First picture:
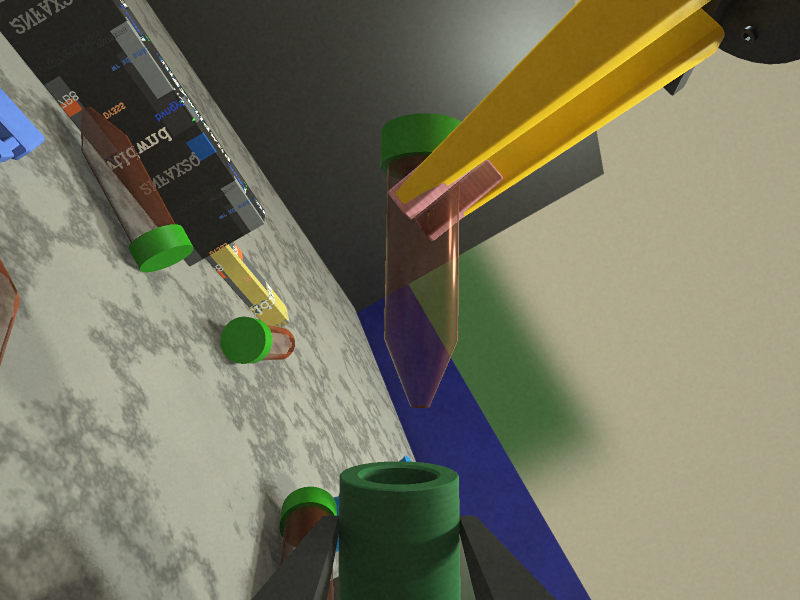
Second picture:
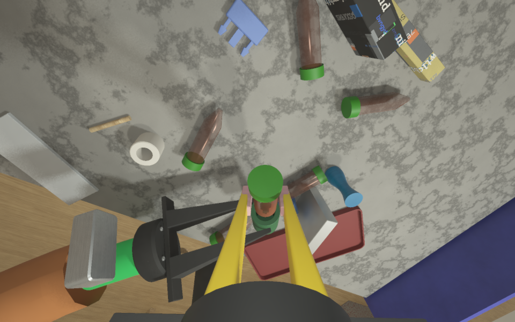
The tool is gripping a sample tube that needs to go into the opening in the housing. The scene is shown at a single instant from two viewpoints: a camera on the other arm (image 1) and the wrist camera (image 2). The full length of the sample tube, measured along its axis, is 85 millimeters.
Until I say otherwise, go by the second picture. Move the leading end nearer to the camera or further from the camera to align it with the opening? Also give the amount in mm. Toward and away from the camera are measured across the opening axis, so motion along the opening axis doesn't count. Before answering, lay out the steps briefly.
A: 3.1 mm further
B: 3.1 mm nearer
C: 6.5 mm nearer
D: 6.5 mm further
The second picture: leading end at (265, 211), opening at (265, 210)
The first picture: leading end at (419, 406), opening at (399, 473)
Let g be the gap along the axis, d the offset away from the second picture's camera, and s the offset to the right in the second picture
s ≈ 0.2 mm
In the second picture it looks -0.5 mm out along the axis: 0.29 g + 0.96 d = -0.5
In the first picture it looks 19.0 mm out along the axis: 0.97 g + 0.06 d + 0.22 s = 19.0
Solving: g = 19.9 mm, d = -6.5 mm
Answer: D

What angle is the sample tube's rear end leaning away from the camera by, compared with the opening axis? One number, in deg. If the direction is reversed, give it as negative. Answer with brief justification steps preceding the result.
If it were straight, the sample tube would be seen about 16° from end-on
It's seen about 15° from end-on
Its rear end leans 16 - 15 = 1° nearer to the camera, so its leading end points further from the camera
Answer: -1

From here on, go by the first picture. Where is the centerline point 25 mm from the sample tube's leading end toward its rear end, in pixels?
(421, 323)

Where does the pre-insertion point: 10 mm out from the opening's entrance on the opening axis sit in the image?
(398, 439)

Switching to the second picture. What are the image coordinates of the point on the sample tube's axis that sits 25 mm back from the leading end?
(265, 204)

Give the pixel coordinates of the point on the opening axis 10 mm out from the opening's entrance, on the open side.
(265, 208)

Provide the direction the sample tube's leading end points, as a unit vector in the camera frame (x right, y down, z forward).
[0.03, 0.47, 0.88]

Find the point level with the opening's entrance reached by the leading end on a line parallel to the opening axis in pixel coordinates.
(265, 216)

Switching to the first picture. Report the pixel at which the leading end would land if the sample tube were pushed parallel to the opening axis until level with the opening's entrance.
(420, 475)

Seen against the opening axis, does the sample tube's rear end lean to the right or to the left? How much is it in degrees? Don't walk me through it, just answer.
right, 1 deg

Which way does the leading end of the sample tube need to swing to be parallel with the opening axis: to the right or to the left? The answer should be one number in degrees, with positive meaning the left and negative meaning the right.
-1
